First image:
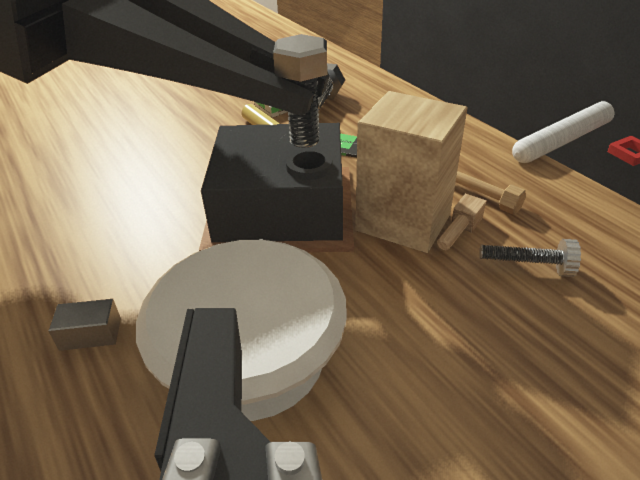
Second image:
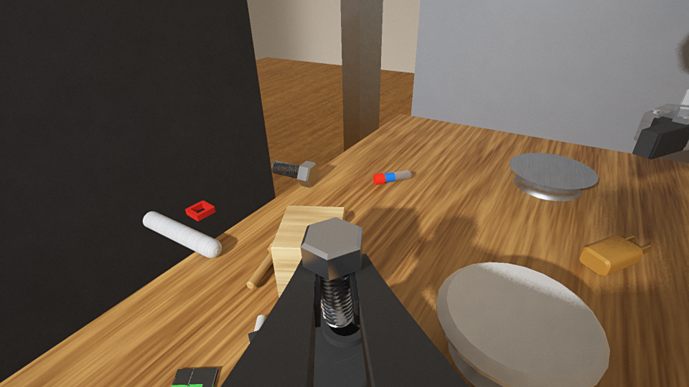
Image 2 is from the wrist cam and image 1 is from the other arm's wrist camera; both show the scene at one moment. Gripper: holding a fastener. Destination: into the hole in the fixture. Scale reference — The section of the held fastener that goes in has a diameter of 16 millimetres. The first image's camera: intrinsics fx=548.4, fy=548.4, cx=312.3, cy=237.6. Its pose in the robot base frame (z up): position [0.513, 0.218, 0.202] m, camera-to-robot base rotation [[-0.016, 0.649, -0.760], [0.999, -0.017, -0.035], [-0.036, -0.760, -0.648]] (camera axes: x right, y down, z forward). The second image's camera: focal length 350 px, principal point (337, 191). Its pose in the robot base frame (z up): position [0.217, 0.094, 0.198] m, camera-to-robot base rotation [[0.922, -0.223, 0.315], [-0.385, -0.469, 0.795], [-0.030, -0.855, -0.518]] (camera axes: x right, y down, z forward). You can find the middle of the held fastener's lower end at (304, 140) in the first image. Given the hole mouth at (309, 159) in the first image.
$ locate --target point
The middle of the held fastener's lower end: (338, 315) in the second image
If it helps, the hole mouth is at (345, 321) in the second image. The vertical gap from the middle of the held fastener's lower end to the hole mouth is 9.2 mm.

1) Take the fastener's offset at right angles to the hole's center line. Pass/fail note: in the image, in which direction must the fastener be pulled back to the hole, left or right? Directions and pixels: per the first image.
Right
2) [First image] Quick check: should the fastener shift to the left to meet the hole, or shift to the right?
It should shift to the right.
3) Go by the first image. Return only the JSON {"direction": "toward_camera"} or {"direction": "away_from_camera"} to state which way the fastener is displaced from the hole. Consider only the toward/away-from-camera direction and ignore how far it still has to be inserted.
{"direction": "away_from_camera"}
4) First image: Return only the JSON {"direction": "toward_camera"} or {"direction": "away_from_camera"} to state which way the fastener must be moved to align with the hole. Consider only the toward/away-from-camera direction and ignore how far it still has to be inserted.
{"direction": "toward_camera"}
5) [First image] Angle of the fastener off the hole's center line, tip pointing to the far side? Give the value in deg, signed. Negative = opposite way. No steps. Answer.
-1
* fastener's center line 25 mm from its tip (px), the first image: (302, 96)
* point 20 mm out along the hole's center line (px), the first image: (307, 126)
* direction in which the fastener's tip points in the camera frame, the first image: [0.03, 0.78, 0.63]
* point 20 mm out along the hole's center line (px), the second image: (344, 294)
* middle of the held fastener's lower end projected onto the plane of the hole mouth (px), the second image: (339, 327)
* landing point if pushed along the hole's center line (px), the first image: (305, 155)
